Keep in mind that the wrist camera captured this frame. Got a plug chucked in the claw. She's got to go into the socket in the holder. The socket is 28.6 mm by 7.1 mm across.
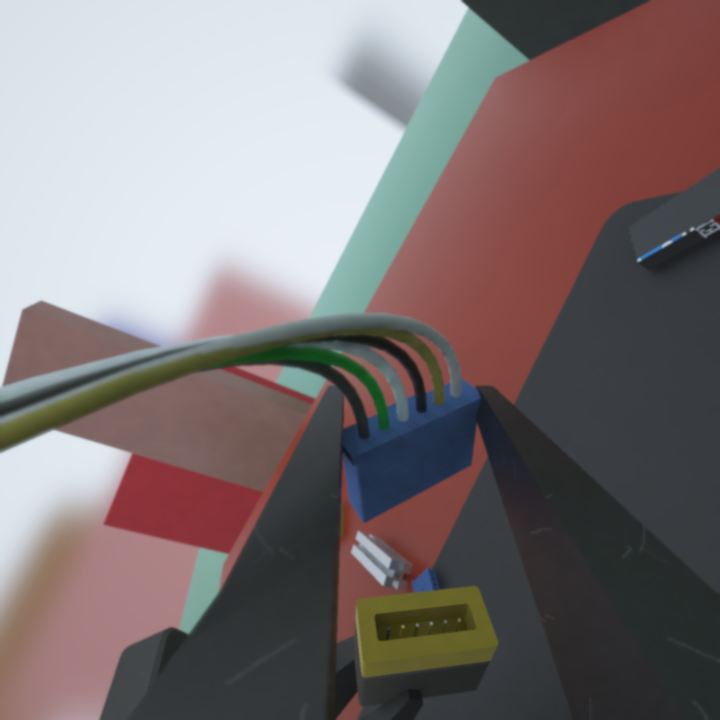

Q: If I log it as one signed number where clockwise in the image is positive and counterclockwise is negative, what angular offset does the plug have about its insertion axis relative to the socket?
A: -22°

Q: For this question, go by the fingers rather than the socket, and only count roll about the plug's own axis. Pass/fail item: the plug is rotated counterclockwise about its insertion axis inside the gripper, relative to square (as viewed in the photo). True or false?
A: True

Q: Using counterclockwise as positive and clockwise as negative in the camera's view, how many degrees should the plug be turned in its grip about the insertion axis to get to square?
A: -28°

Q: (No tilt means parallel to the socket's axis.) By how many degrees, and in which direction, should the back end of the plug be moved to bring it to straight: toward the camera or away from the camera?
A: 3°, away from the camera

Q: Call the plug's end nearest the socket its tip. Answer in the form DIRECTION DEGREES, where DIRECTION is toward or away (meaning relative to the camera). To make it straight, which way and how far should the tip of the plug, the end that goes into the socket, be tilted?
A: toward 3

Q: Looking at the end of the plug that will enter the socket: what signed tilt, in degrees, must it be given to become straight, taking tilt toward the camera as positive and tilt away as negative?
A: 3°

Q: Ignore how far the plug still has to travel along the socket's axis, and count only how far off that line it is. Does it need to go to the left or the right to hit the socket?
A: right

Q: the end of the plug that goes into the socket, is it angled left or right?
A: right

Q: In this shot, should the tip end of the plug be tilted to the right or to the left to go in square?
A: It should be tilted to the left.
